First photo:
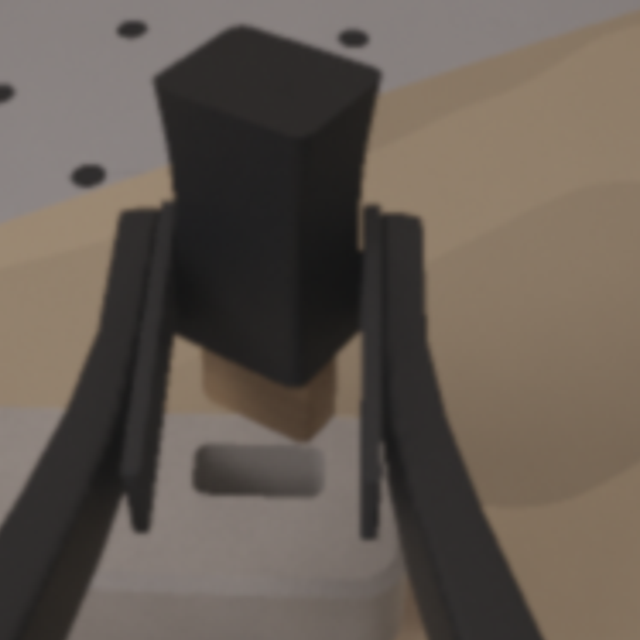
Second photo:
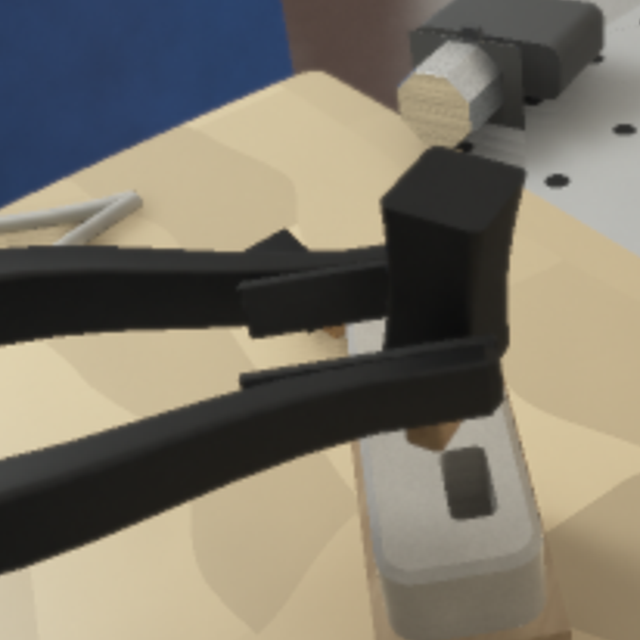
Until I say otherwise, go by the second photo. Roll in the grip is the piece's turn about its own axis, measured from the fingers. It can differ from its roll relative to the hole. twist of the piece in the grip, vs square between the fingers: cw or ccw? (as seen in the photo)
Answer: cw
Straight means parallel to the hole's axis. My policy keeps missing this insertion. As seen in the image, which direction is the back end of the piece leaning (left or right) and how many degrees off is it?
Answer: Right, 8 degrees
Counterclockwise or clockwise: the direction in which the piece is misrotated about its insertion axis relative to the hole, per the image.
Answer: clockwise
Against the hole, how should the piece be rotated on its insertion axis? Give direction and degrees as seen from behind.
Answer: Anticlockwise 32°
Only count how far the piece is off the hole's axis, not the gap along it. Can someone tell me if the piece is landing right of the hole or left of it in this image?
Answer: It's landing left of it.
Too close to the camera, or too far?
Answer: Too close.
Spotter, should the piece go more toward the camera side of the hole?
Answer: No
